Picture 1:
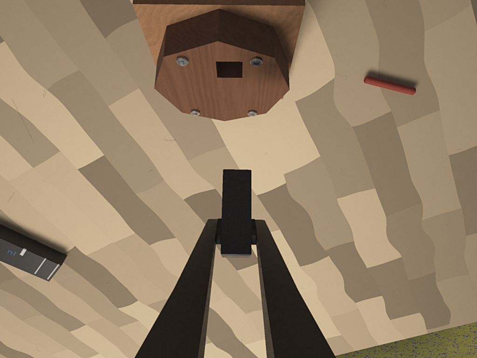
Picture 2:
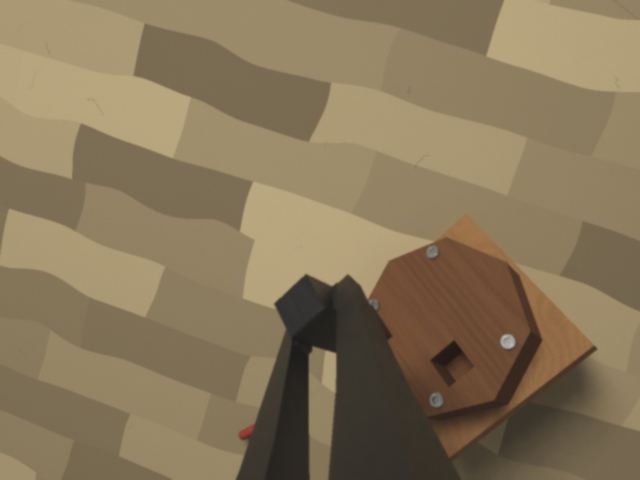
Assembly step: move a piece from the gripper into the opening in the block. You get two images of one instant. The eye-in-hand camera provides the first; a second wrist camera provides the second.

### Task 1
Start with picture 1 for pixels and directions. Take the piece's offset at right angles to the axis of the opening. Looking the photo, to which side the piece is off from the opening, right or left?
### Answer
Right

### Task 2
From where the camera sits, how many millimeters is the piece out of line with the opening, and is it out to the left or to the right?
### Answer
5 mm, to the right

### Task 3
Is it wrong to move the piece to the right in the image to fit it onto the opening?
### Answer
Yes

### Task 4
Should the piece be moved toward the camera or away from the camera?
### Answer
toward the camera

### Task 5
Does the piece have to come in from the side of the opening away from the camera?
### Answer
Yes

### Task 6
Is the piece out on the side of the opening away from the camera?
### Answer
Yes
